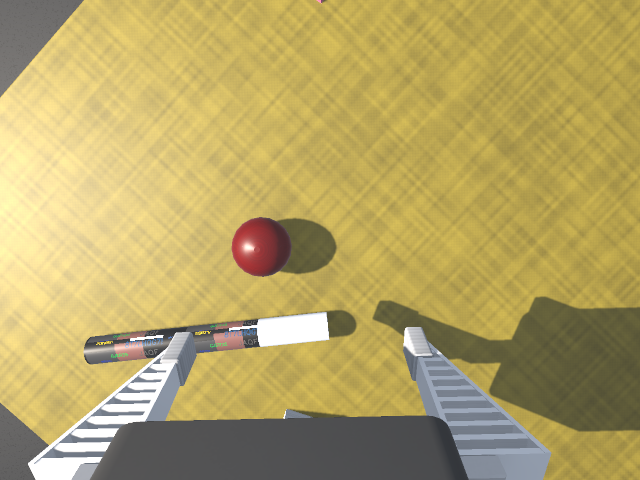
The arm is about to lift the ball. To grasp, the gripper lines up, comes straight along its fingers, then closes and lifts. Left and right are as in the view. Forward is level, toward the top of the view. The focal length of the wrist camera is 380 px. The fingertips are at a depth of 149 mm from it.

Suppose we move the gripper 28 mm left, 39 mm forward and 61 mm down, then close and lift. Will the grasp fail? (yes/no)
no
